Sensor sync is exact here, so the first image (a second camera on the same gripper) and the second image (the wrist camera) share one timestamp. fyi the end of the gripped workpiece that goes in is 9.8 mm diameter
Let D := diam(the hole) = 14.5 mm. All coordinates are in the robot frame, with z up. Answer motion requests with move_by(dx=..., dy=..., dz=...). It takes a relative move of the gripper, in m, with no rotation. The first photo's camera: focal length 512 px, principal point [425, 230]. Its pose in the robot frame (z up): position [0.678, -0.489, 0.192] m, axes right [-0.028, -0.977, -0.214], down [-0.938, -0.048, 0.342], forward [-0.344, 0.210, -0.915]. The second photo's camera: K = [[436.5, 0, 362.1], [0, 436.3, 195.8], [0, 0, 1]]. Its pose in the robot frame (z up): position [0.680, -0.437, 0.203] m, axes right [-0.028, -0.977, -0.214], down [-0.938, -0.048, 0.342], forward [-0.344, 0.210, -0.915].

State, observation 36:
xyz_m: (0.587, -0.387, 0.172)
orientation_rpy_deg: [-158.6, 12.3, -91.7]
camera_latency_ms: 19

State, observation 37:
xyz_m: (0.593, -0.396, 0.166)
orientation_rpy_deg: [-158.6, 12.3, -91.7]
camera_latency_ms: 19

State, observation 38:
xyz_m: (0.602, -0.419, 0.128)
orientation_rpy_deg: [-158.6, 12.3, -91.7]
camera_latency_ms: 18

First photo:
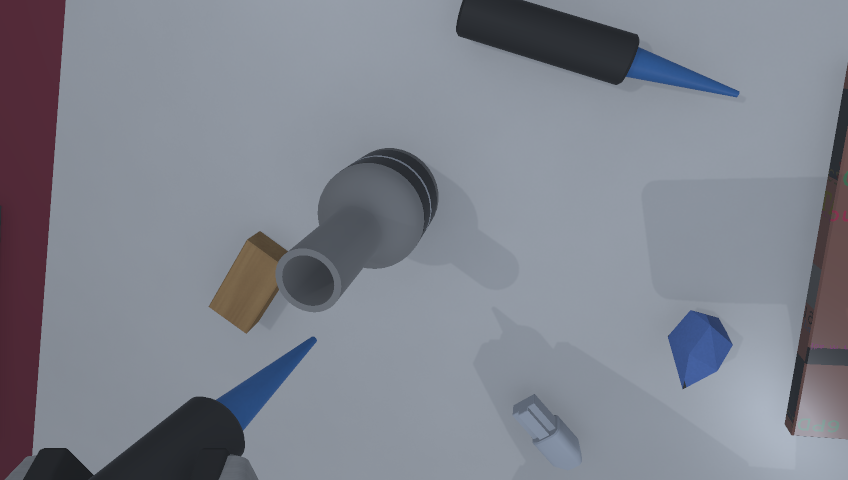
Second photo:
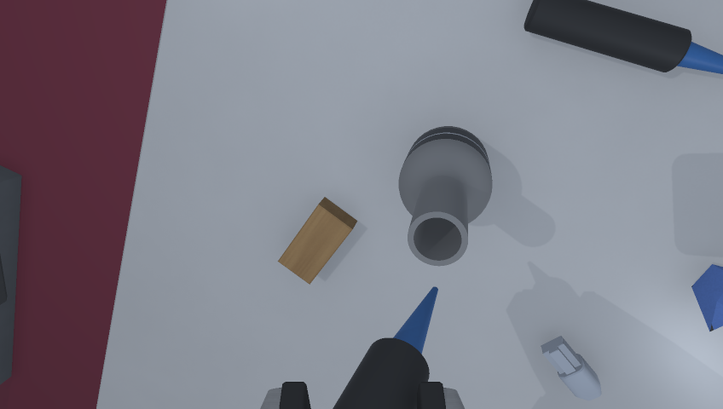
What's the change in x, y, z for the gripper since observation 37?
(0.009, -0.023, -0.038)
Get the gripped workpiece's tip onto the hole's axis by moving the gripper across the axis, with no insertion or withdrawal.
move_by(dx=0.017, dy=0.000, dz=0.000)
